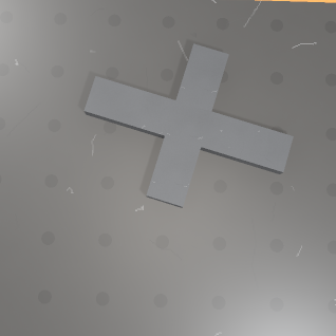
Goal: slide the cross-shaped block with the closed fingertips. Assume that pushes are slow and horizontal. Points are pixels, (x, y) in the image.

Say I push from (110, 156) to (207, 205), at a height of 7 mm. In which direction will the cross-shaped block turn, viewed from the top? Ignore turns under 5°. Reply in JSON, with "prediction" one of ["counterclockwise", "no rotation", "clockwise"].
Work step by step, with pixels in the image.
In the image, it goes mostly right.
The center of mass is at (187, 125).
The push's line passes below the center of mass.
Pushing right, below the center of mass, turns it counterclockwise.
Answer: {"prediction": "counterclockwise"}
